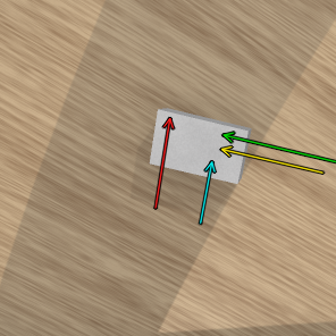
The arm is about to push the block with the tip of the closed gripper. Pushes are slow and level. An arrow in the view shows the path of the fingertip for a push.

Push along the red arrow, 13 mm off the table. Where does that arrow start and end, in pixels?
From (155, 208) to (169, 118)

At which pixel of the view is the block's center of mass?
(201, 145)

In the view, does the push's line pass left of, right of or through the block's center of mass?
Left of it

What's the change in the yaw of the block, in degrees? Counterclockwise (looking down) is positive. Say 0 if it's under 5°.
-55
